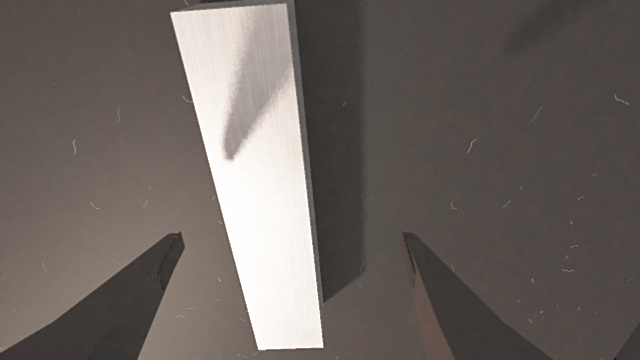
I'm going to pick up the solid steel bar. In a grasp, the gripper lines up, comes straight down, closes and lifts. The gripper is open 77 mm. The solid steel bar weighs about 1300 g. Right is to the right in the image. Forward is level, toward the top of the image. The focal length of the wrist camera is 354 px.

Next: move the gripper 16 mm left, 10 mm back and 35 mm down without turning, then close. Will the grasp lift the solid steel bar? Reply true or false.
true

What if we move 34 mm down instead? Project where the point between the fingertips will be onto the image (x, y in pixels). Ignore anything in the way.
(297, 188)

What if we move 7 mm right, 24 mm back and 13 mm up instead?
(311, 315)
